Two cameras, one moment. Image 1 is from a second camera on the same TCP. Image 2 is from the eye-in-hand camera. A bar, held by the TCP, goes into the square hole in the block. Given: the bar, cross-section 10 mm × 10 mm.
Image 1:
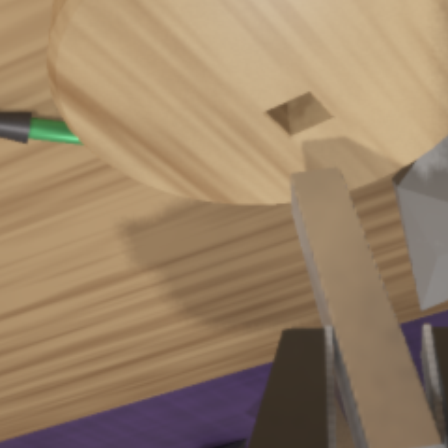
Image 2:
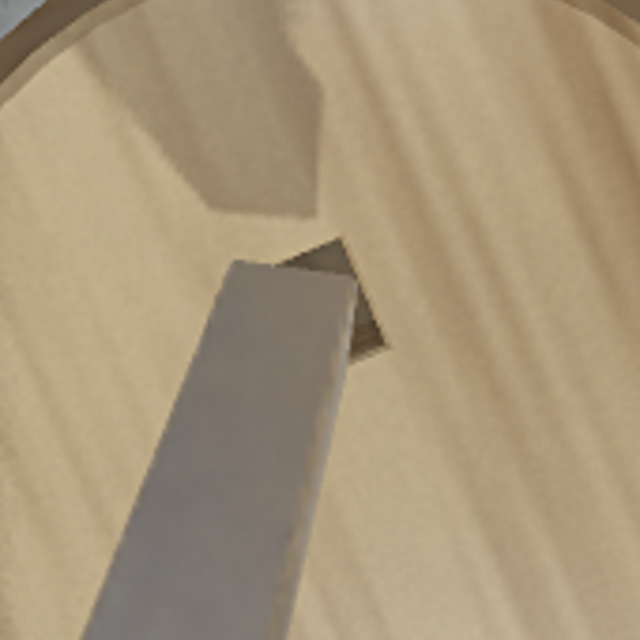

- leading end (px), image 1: (316, 191)
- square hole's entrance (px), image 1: (299, 116)
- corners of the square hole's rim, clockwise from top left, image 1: (265, 113), (309, 93), (333, 119), (290, 138)
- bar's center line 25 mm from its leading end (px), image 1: (341, 271)
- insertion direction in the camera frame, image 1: [-0.10, -0.75, 0.66]
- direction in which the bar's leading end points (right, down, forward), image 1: [-0.16, -0.44, 0.89]
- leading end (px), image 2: (287, 324)
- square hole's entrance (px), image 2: (308, 314)
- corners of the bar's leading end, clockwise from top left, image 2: (229, 258), (358, 277), (344, 387), (220, 368)
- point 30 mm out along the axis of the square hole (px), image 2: (298, 370)
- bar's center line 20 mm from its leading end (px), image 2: (243, 469)
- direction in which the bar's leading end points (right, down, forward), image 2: [0.20, -0.47, 0.86]
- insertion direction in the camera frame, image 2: [0.09, -0.12, 0.99]
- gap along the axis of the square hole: 18 mm
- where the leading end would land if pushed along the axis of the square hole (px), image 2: (295, 296)
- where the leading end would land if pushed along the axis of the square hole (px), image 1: (306, 120)
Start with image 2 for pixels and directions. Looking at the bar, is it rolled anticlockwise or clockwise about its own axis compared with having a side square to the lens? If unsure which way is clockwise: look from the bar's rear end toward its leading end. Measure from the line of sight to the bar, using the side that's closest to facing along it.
anticlockwise
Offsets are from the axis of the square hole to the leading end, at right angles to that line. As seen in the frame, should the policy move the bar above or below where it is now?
Below
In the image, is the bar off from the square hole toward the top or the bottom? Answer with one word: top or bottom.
top
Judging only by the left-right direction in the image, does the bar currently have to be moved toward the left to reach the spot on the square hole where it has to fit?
No
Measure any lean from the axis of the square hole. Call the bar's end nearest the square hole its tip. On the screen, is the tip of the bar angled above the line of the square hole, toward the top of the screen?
Yes
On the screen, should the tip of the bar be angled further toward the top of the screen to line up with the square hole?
No
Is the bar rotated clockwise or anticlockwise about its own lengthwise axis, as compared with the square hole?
clockwise
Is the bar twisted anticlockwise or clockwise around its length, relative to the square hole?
clockwise
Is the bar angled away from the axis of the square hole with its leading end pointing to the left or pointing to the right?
right
